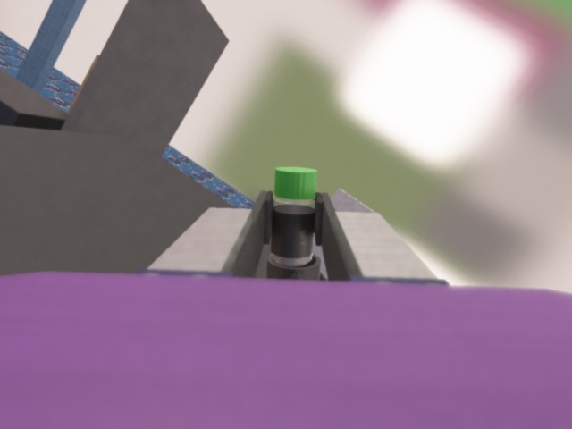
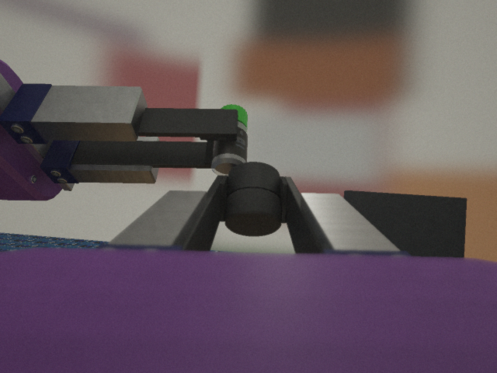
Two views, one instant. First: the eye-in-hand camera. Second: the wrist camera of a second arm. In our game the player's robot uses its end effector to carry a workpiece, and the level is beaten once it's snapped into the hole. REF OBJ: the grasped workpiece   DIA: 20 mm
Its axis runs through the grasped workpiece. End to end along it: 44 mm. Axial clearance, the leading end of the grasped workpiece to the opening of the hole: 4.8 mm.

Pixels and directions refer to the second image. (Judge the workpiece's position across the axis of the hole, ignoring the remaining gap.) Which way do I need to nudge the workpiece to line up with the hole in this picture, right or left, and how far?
Right, 14.1 mm
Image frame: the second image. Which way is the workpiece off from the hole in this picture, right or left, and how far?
Left, 14.1 mm
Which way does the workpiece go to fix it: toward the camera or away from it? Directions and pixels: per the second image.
Toward the camera, 2.3 mm.
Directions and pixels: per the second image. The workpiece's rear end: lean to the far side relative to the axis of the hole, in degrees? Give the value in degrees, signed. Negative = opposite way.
0
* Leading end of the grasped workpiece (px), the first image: (291, 260)
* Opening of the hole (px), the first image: (294, 258)
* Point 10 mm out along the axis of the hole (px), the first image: (295, 240)
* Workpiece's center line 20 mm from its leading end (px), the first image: (293, 220)
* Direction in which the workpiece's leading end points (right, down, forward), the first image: [-0.05, 0.97, 0.25]
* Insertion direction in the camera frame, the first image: [-0.05, 0.97, 0.24]
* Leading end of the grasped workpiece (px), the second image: (228, 171)
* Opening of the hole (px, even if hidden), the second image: (253, 177)
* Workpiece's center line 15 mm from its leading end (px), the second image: (230, 150)
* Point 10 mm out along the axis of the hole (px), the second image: (254, 162)
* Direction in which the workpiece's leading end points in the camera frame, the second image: [-0.02, 0.84, -0.54]
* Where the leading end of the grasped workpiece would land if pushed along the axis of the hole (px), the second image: (228, 178)
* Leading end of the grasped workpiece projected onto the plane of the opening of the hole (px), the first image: (290, 269)
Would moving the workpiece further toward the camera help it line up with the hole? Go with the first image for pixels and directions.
No
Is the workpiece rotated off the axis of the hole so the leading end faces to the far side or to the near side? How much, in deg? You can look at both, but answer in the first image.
0°
